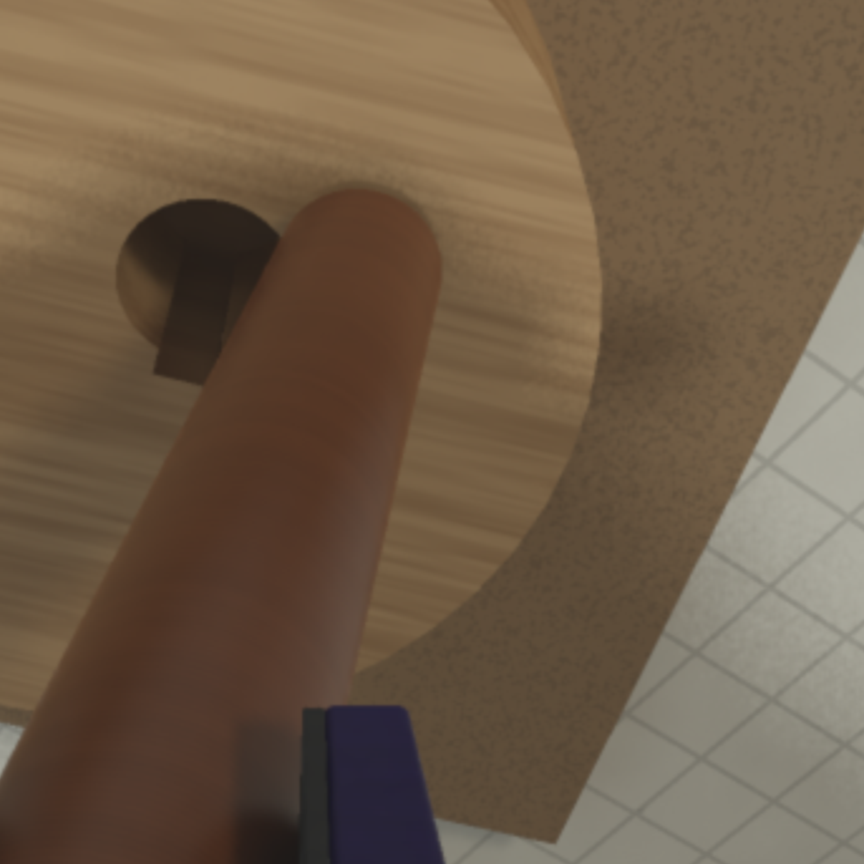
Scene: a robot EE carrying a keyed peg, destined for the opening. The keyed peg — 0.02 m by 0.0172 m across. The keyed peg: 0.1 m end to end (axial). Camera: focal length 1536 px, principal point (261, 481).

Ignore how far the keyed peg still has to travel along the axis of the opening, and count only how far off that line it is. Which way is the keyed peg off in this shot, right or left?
It's off to the right.
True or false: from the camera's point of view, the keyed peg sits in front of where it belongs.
True
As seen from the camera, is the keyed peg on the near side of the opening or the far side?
near
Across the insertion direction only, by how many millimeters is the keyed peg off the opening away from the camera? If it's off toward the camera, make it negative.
-6.0 mm
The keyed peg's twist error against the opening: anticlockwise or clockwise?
The twist error is anticlockwise.
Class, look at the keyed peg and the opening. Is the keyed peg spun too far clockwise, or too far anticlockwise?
anticlockwise
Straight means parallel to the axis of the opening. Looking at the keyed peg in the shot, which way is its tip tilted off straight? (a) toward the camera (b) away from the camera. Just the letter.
b
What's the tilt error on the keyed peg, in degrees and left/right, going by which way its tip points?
7° right
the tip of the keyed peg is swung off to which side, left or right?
right
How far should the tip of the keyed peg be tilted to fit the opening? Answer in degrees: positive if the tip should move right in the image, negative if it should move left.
-7°
